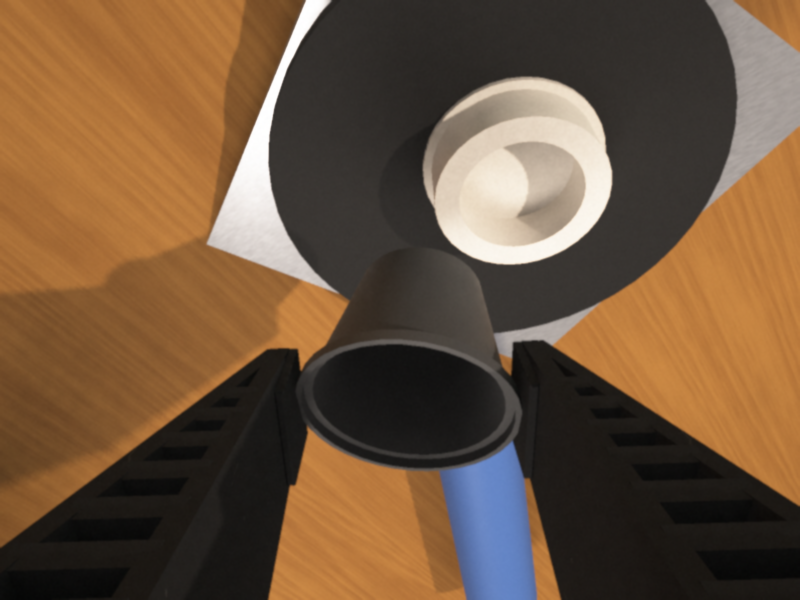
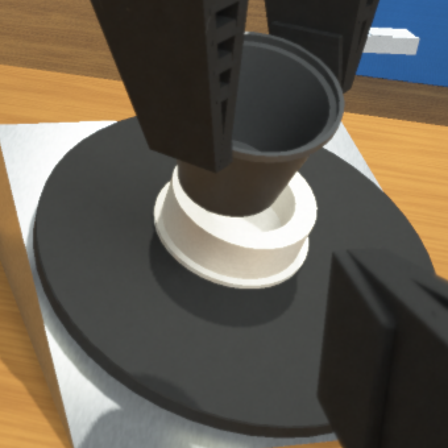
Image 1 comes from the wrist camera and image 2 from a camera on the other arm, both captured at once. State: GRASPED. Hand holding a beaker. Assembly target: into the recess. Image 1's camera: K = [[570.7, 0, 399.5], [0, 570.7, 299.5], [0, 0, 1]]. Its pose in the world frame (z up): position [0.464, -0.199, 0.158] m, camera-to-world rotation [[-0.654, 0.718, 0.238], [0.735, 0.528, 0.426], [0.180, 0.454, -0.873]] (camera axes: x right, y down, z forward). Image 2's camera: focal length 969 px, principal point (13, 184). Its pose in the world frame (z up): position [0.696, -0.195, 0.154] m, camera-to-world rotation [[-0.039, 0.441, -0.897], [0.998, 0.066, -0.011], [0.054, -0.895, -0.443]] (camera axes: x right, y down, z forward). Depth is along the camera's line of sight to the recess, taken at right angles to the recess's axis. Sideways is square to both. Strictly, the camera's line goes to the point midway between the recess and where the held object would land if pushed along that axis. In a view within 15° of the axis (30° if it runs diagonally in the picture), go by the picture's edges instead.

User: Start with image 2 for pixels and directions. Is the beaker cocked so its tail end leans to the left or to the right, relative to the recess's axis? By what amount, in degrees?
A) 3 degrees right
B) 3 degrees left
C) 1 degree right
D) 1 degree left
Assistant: B
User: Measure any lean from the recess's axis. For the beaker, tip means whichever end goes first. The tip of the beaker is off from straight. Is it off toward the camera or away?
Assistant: away
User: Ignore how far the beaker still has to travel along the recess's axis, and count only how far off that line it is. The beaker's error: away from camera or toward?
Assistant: Toward the camera.
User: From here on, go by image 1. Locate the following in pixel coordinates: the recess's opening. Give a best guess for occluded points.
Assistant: (521, 198)
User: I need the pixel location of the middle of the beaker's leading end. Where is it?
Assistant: (421, 293)
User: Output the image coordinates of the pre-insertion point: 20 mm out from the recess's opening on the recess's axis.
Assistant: (538, 255)
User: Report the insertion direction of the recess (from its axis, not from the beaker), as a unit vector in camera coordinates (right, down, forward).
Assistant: [-0.02, -0.70, 0.71]
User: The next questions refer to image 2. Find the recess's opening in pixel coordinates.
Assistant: (244, 193)
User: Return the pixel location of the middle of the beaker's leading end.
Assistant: (228, 176)
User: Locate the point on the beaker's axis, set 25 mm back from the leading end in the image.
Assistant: (251, 102)
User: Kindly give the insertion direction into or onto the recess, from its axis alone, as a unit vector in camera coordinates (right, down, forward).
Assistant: [-0.12, 0.69, 0.71]
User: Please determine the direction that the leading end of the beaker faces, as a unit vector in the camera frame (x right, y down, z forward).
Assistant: [-0.02, 0.64, 0.77]
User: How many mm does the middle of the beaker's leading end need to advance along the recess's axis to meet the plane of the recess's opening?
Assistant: 24.4 mm
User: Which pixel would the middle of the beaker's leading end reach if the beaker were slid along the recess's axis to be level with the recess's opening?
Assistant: (201, 244)
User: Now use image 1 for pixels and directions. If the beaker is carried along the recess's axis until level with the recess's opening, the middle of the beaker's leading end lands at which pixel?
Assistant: (416, 220)
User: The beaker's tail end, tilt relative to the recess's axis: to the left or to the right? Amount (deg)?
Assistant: Left, 7 degrees
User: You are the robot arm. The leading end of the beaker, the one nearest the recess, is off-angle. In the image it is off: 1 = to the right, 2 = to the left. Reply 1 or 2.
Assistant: 1
